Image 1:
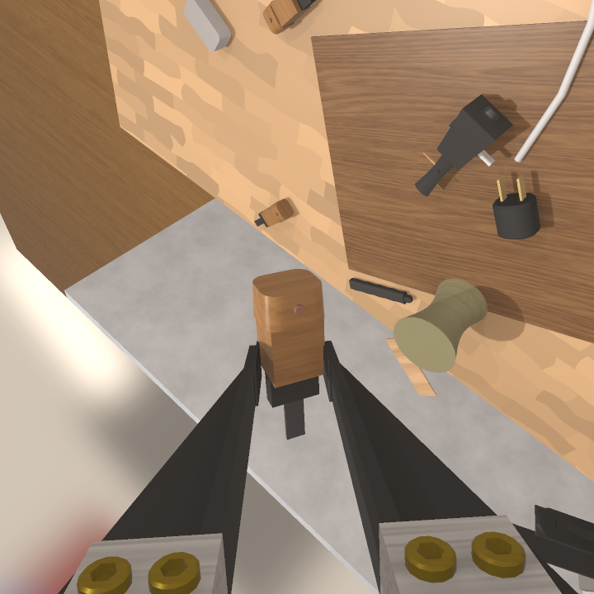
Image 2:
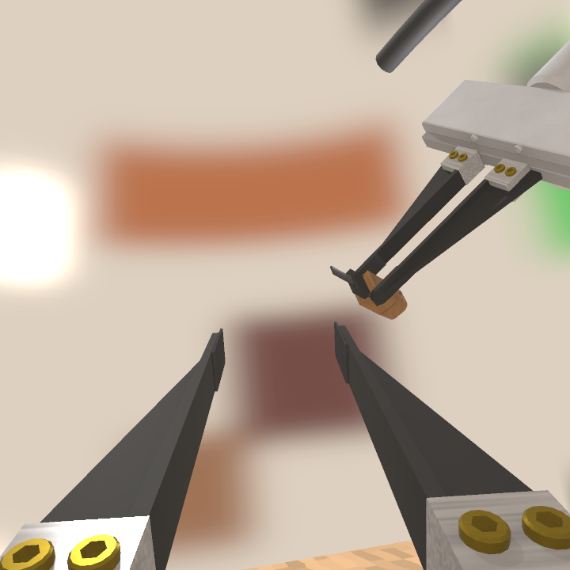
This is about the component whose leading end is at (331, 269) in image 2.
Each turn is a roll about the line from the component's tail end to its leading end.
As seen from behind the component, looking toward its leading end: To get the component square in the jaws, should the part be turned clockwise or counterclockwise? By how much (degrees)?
Clockwise, 20°

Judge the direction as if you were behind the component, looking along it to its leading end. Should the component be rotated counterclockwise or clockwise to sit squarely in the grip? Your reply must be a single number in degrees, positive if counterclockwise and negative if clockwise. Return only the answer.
-20

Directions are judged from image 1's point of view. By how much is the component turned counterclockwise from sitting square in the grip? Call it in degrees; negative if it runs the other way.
20

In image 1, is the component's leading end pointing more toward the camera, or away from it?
Away
